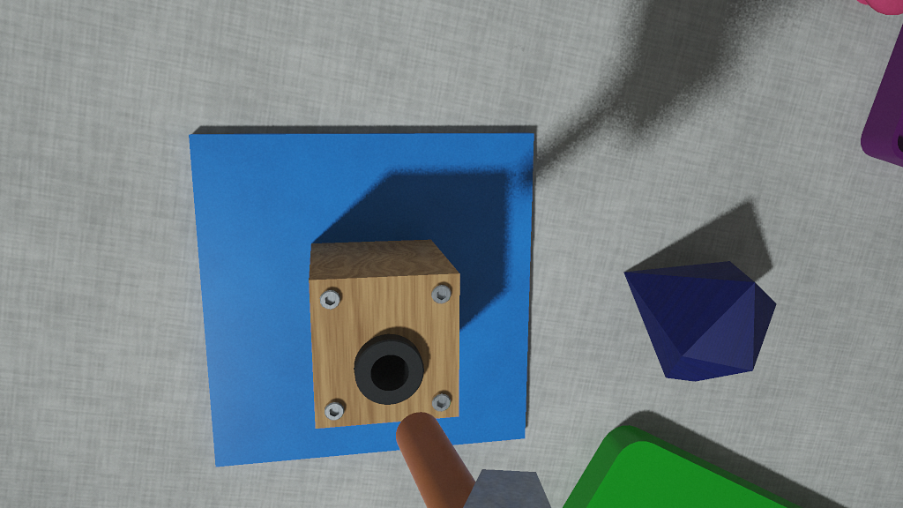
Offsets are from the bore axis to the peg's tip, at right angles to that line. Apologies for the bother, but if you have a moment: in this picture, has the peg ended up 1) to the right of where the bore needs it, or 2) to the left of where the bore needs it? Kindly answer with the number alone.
1
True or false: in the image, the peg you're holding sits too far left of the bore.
False
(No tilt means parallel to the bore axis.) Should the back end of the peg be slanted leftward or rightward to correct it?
It should be slanted leftward.
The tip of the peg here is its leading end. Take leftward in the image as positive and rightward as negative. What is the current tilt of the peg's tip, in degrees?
6°
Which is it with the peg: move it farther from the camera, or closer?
Move it farther from the camera, 0.8 mm.
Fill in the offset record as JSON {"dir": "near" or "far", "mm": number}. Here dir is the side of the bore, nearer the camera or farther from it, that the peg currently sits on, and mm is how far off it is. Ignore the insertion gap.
{"dir": "near", "mm": 0.8}
